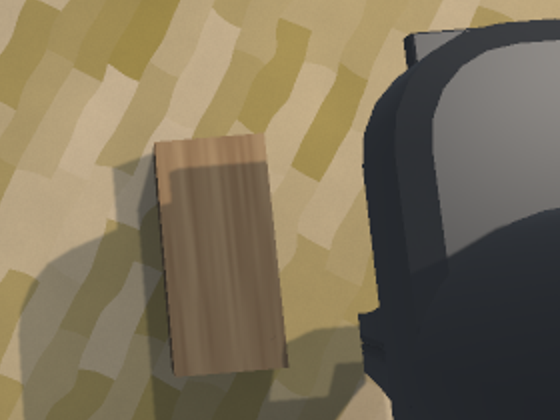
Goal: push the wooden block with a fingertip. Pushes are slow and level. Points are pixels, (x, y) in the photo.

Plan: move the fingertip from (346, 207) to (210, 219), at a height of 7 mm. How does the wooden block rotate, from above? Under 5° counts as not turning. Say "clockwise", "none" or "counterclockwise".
counterclockwise
